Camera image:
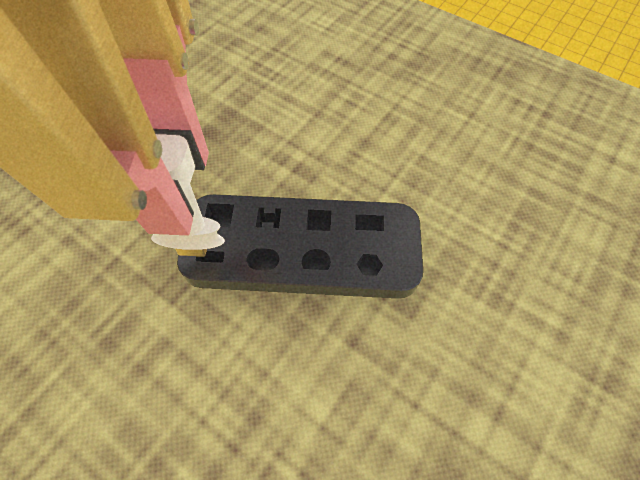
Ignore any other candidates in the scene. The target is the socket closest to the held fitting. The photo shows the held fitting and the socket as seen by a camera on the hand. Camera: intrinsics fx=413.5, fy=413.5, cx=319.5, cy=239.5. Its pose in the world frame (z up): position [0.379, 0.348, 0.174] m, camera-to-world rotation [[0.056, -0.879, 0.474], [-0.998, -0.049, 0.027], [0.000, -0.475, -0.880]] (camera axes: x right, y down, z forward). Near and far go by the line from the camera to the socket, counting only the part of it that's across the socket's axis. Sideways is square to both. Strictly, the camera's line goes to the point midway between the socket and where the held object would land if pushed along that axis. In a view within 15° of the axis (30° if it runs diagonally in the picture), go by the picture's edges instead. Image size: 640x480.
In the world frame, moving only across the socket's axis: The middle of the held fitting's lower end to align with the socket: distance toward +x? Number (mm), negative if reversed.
1.8
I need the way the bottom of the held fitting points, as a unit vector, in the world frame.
[-0.12, 0.01, -0.99]
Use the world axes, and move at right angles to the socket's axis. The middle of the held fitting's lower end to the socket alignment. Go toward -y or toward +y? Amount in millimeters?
5.1 mm -y
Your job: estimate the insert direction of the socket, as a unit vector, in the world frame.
[0.00, 0.00, -1.00]
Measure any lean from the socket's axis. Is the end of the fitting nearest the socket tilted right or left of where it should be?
left
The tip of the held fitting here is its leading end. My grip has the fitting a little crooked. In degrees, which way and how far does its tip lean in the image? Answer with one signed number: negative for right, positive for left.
5°
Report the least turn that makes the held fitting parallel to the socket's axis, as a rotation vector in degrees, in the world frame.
[-1, -7, 0]
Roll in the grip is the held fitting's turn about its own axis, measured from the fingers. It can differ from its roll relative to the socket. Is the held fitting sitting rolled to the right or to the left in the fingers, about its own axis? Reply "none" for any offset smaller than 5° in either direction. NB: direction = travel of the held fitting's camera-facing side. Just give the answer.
none
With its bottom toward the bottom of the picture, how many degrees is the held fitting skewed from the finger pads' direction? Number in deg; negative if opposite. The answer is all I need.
7
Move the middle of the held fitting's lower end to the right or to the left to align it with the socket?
right
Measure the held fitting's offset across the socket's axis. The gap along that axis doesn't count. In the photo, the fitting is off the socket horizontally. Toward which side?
The left side
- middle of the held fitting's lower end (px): [192, 251]
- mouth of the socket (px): [210, 256]
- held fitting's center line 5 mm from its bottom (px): [190, 244]
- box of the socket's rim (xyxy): [195, 250, 225, 262]
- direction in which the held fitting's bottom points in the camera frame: [-0.02, 0.58, 0.82]
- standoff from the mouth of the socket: 8.2 mm
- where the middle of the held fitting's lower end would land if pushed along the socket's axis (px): [197, 259]
